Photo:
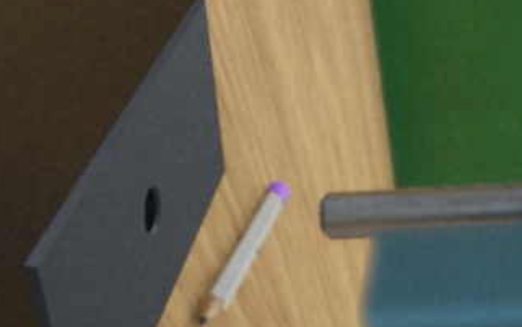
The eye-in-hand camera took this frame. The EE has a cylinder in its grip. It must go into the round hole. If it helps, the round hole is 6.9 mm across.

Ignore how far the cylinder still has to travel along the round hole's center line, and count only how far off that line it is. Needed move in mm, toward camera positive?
-21.7 mm
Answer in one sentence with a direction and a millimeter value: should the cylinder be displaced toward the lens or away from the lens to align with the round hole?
It should be displaced 21.7 mm away from the lens.
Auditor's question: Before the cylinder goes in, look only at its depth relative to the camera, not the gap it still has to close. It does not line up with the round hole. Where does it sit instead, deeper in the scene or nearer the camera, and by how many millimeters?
Nearer the camera, 21.7 mm
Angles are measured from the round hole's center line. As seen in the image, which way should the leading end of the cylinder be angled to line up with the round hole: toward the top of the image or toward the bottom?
top
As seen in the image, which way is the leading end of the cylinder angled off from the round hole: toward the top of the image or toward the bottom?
bottom
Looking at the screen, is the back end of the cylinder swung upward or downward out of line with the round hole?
upward
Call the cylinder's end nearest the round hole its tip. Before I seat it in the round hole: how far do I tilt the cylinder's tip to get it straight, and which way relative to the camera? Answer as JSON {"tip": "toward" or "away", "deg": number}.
{"tip": "toward", "deg": 4}
